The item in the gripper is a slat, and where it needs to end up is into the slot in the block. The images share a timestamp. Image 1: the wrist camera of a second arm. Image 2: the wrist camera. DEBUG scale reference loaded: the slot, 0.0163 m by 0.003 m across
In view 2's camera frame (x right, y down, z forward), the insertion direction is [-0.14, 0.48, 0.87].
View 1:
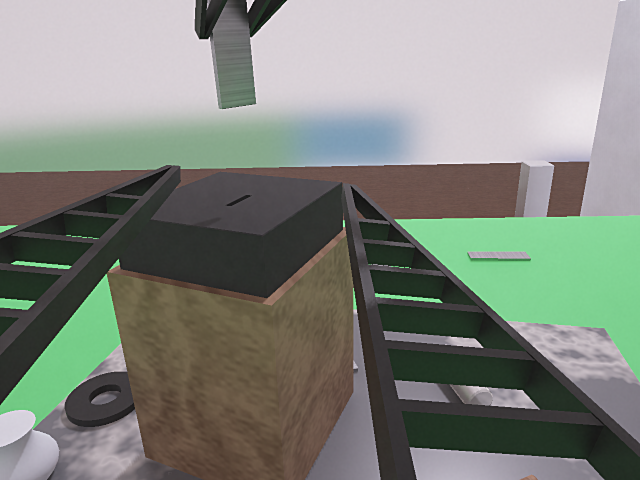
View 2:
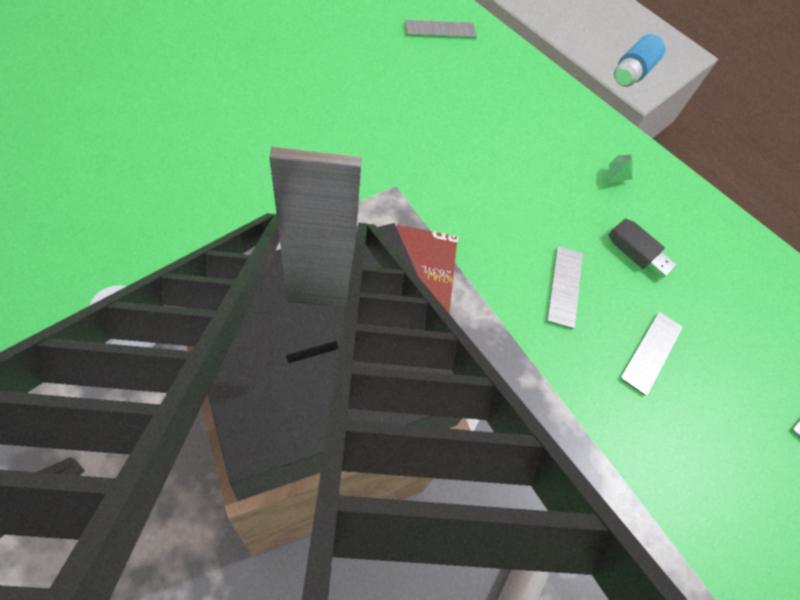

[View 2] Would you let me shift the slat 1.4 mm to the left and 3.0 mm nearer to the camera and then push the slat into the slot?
Not yet. That move goes the wrong way. Tilt the slat's top 2° to the right, pivoting on its tip. Turn it 24° anticlockwise, as seen from its top. Move the slat 1.4 mm to the left and 3.0 mm further from the camera. Then guide it straight in.
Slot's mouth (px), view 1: [239, 200]
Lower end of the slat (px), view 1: [237, 106]
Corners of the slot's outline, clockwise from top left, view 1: [225, 205], [246, 194], [252, 195], [231, 206]
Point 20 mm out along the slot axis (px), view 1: [234, 153]
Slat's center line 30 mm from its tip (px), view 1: [228, 22]
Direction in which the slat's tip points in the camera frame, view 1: [0.04, 0.92, 0.39]
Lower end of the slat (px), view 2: [320, 301]
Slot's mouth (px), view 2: [312, 351]
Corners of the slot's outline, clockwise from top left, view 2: [285, 355], [336, 340], [339, 349], [288, 363]
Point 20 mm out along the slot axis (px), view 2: [313, 323]
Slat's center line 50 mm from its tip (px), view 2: [316, 170]
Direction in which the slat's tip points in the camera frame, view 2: [-0.11, 0.47, 0.88]
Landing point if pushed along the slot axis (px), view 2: [317, 361]
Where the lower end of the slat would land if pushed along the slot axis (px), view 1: [246, 200]
